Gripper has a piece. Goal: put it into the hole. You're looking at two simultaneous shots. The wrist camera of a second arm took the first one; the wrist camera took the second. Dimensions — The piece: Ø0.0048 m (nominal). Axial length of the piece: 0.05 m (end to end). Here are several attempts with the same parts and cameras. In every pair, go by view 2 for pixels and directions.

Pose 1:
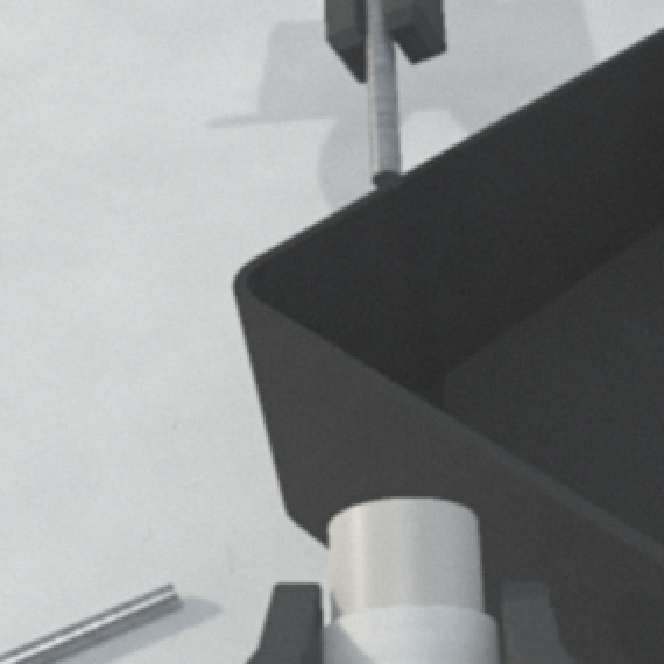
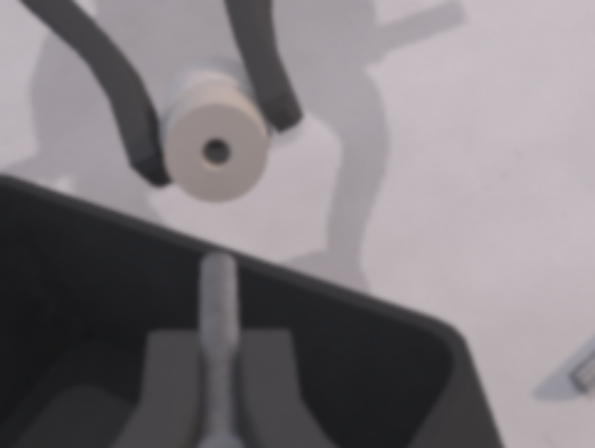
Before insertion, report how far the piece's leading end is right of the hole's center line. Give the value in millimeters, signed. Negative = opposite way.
0.0
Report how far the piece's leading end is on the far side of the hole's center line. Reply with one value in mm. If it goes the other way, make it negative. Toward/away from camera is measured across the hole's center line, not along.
0.0
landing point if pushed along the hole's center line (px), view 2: (216, 153)
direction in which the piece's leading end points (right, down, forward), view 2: [-0.01, -0.27, 0.96]

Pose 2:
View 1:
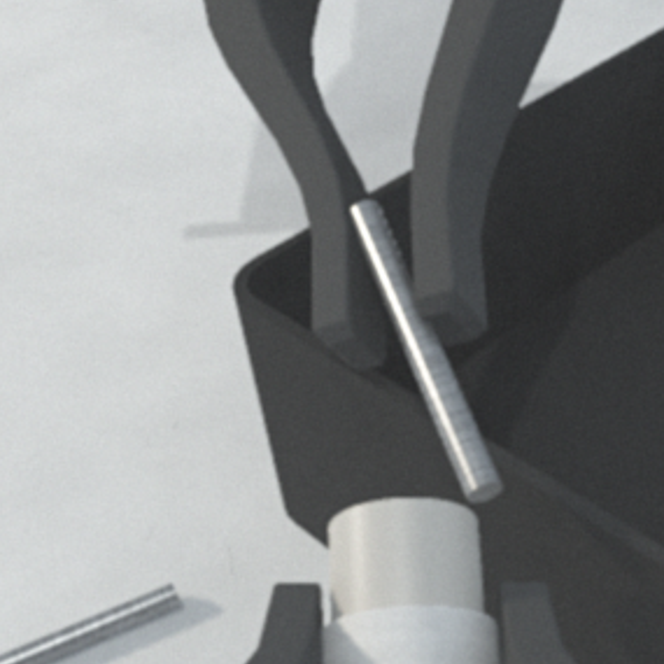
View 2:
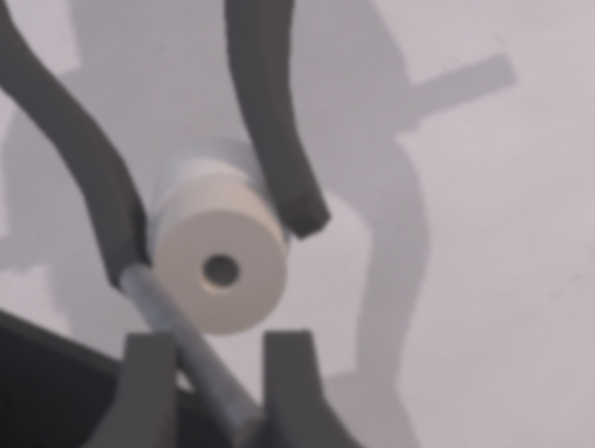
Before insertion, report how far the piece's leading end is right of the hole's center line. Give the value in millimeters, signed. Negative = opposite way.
-11.6
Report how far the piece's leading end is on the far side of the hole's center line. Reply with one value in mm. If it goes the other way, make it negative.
1.0
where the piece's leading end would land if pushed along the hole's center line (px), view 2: (137, 274)
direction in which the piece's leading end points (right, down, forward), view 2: [-0.30, -0.21, 0.93]

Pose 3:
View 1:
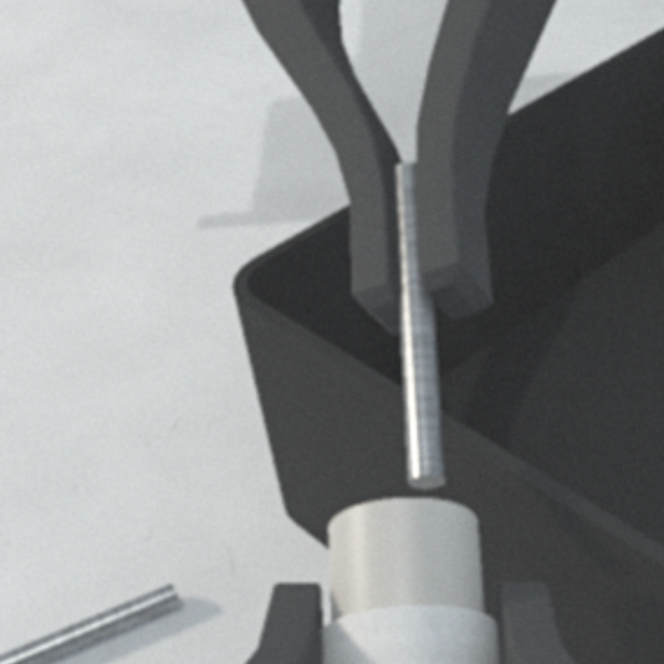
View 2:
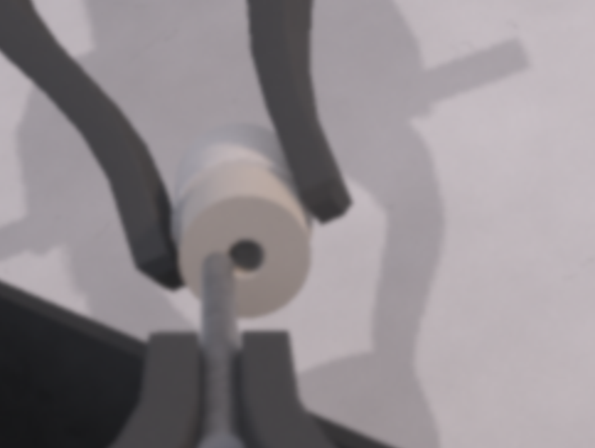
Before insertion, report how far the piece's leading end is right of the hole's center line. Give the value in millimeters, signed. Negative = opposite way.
-4.0
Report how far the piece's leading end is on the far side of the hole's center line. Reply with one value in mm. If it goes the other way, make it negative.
-0.7
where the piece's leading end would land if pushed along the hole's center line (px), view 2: (217, 254)
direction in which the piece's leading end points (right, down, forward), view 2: [-0.01, -0.27, 0.96]
